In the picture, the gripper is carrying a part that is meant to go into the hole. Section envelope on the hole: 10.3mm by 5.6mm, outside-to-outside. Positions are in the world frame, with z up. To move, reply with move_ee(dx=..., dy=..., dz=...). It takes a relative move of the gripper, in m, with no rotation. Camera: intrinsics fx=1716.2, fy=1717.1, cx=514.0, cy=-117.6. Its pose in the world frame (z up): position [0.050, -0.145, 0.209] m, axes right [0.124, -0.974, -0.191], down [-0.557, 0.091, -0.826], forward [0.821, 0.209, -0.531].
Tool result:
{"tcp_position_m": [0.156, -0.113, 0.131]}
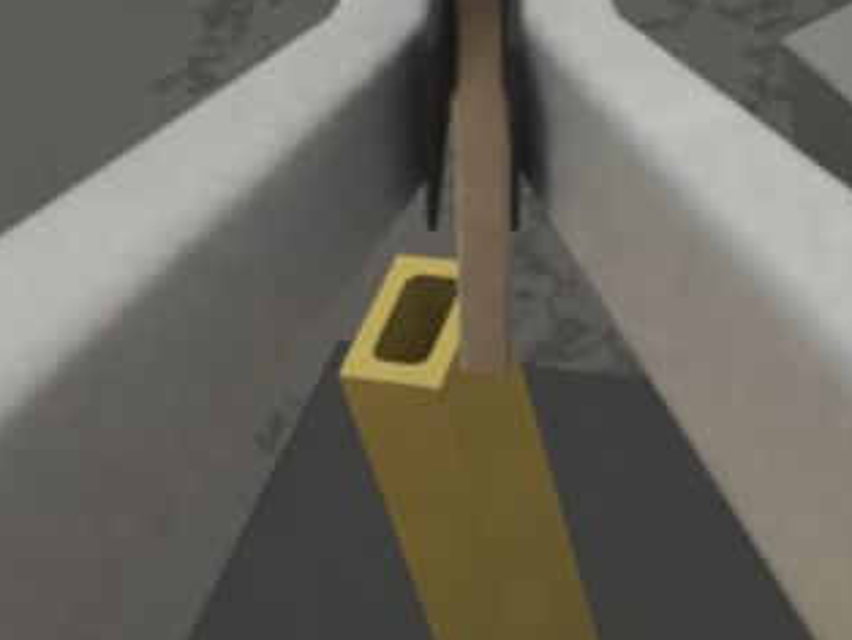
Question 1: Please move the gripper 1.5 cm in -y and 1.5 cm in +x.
move_ee(dx=0.015, dy=-0.015, dz=0.000)
